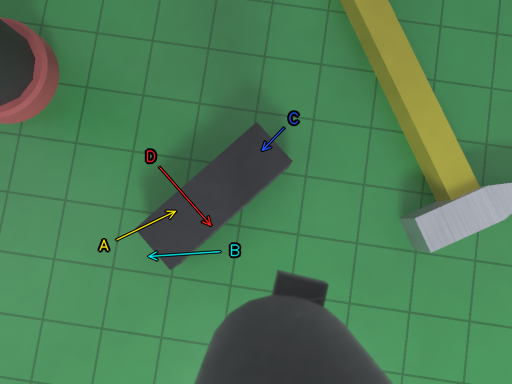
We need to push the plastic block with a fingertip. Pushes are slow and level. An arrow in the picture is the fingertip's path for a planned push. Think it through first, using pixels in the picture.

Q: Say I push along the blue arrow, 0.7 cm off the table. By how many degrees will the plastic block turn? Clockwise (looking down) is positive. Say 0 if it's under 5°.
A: Center of mass: (216, 196)
Path: (283, 128) to (262, 150)
Looking along the push, its line passes 0.1 cm right of the center of mass.
That leaves almost no lever to turn it.
Answer: 0
